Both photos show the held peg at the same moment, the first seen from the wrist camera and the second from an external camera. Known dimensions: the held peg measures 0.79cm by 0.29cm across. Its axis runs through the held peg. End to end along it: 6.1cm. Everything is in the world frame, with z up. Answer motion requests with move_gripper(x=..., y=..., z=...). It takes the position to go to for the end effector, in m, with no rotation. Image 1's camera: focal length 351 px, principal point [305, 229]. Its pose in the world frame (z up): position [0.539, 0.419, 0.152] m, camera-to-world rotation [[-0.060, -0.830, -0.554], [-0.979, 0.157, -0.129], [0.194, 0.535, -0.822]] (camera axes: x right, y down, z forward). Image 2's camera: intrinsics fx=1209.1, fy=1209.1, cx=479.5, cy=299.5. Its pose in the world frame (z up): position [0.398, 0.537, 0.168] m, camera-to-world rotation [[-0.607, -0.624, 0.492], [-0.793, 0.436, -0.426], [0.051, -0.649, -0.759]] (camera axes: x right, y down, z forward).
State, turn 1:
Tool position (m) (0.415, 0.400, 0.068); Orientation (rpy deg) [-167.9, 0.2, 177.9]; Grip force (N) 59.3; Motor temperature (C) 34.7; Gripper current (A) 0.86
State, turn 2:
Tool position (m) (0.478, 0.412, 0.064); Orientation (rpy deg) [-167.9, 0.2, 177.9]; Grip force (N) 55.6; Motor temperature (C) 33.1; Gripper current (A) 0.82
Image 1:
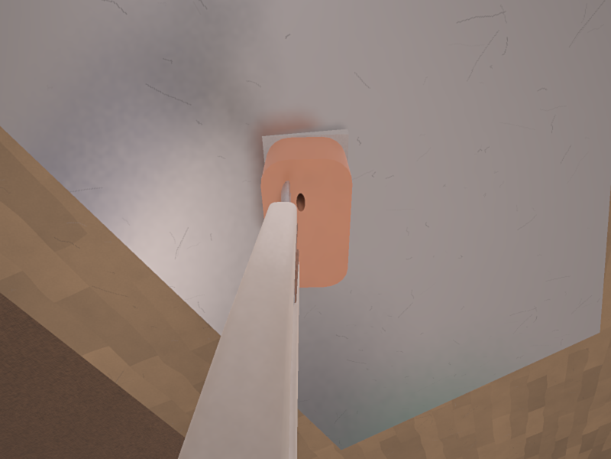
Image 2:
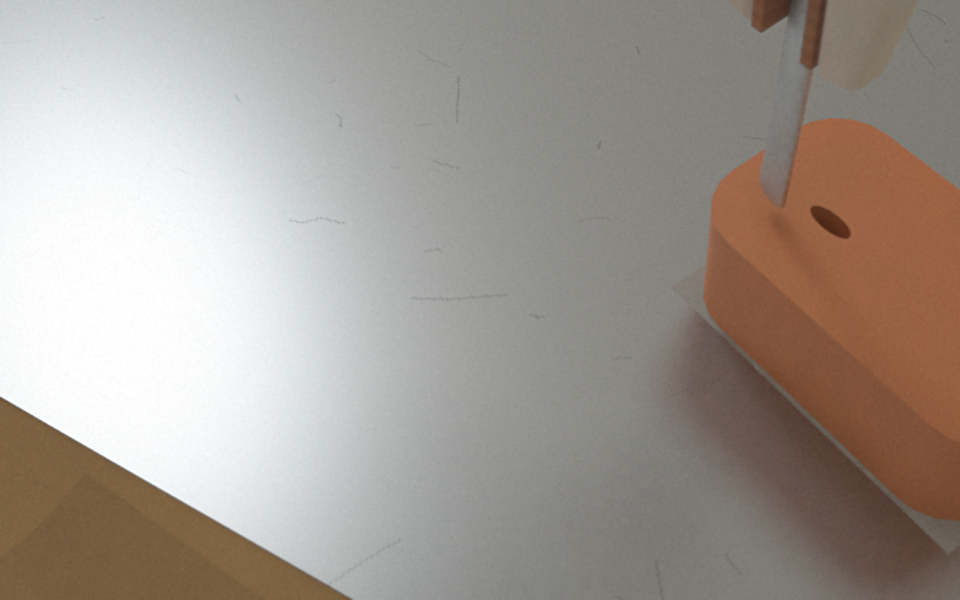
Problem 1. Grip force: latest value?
55.6 N
